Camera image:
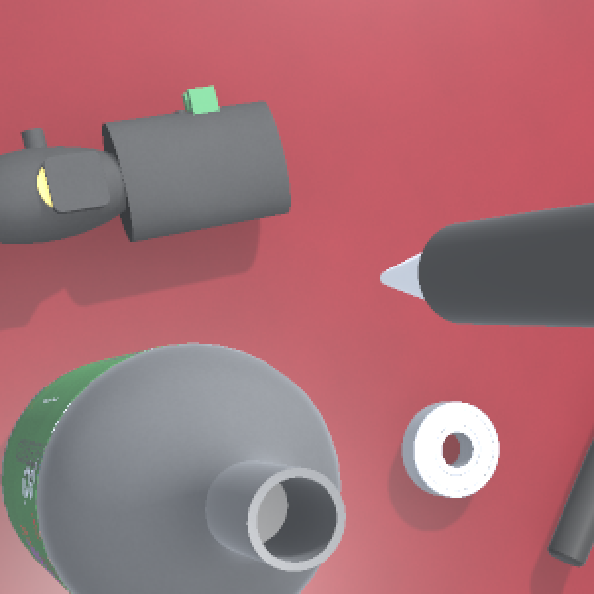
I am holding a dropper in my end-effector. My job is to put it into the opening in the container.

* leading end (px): [385, 278]
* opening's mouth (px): [297, 519]
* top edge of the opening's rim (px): [297, 477]
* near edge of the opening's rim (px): [256, 522]
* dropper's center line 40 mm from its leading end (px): [528, 269]
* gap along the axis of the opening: 15.8 mm
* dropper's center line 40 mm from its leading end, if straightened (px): [530, 240]
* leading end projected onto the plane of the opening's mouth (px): [344, 288]
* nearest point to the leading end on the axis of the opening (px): [335, 529]
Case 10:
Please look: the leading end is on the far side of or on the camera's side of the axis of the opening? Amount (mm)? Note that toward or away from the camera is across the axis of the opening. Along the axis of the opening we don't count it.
far side, 7.6 mm
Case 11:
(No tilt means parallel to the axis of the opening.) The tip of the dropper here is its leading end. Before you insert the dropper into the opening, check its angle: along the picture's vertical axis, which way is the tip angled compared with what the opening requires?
Up
